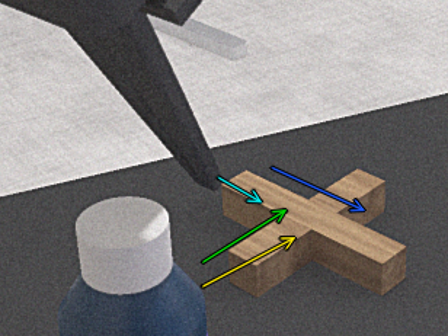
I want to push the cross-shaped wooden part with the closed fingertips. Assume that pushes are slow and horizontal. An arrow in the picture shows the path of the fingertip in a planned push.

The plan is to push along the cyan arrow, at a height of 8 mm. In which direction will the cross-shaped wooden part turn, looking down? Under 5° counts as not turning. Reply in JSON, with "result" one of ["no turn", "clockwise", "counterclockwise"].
{"result": "no turn"}

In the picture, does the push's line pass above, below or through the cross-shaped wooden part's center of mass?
Through it

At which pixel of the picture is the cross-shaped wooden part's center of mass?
(310, 229)

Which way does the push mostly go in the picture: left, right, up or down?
right
